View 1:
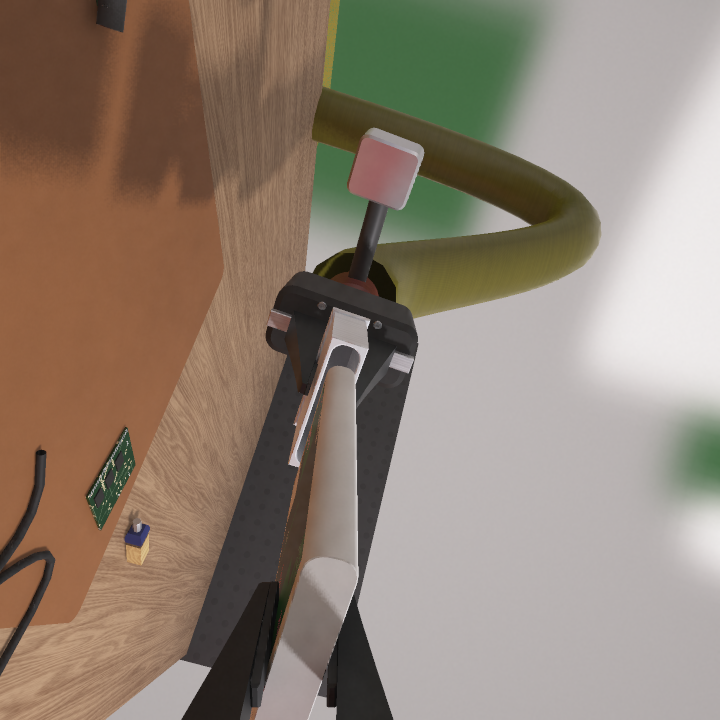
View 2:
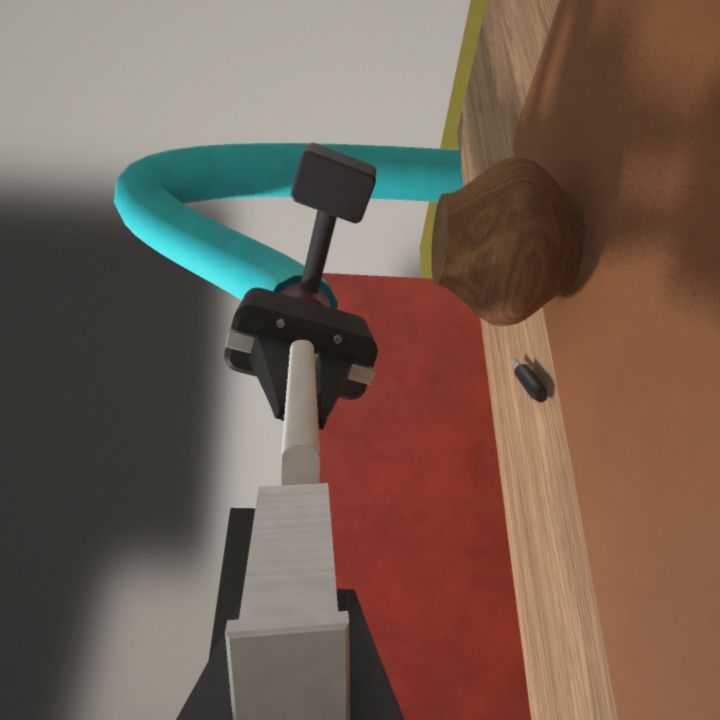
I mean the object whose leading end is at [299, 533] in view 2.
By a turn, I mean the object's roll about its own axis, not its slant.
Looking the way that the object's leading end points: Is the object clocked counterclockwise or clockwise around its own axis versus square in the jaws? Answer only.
clockwise
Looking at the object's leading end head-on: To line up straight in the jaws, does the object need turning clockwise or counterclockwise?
clockwise
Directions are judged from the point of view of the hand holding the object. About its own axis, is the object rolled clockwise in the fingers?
yes
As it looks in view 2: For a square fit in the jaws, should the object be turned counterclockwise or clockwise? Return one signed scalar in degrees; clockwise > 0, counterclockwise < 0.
+14.9
